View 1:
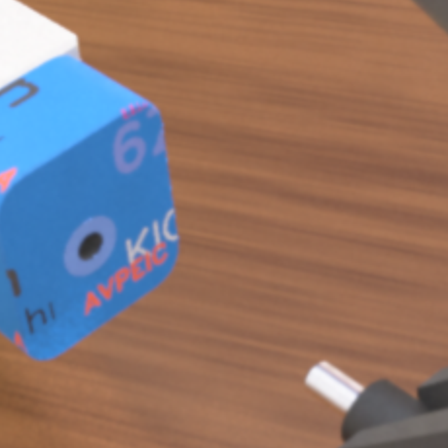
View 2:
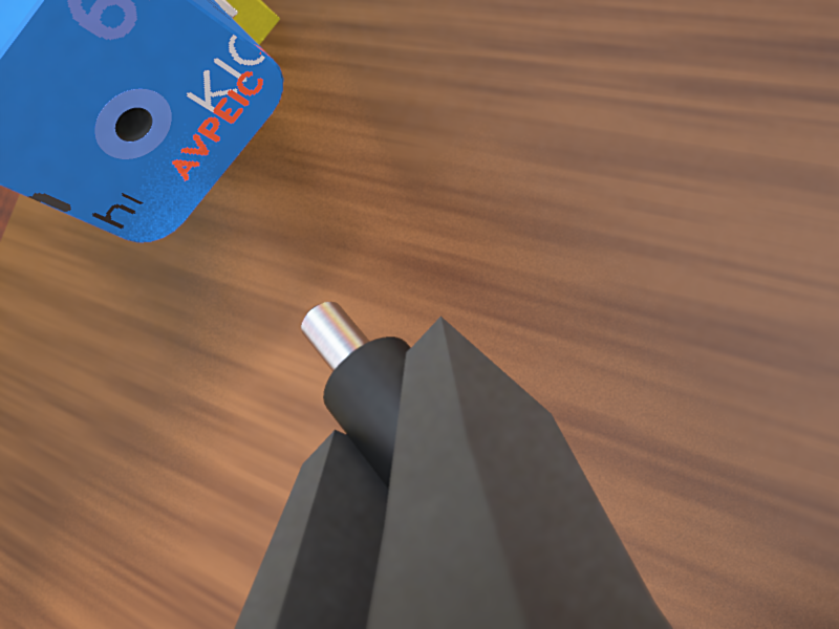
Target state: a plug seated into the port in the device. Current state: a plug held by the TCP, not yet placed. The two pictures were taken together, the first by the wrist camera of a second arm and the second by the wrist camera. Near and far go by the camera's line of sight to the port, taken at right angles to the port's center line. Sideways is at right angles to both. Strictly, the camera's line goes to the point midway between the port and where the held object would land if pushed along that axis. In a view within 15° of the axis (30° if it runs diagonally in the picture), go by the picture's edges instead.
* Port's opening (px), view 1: (90, 246)
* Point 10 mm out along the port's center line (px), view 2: (162, 161)
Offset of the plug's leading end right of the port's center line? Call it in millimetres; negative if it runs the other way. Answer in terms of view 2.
3.1
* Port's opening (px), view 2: (133, 124)
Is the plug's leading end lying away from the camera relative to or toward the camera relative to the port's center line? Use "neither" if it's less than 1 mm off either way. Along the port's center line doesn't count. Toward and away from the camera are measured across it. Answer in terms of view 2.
Toward
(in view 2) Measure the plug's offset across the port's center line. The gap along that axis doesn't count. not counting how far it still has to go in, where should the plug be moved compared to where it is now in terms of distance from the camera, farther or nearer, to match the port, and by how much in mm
farther, 2.6 mm
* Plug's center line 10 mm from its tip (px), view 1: (362, 408)
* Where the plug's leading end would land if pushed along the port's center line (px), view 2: (142, 100)
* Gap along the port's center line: 50.2 mm
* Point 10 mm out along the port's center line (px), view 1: (127, 272)
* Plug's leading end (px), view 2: (318, 315)
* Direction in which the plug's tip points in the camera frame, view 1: [-0.63, -0.46, 0.63]
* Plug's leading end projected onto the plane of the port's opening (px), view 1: (105, 229)
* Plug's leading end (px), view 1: (313, 374)
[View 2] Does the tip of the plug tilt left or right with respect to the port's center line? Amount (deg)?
0°
